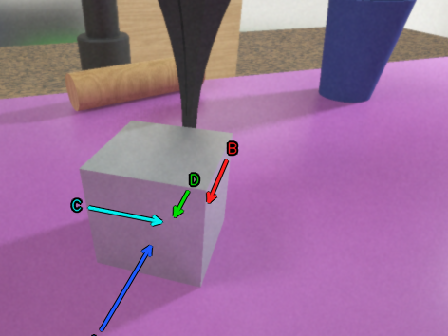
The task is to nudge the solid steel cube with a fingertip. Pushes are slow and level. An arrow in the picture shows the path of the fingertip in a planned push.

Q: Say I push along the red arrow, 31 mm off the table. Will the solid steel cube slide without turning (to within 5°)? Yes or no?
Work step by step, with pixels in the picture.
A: The push goes from [226, 160] to [208, 201].
In the picture, it goes mostly down.
The center of mass is at [164, 198].
The push's line passes right of the center of mass.
Pushing down, right of the center of mass, turns it clockwise.
Answer: No
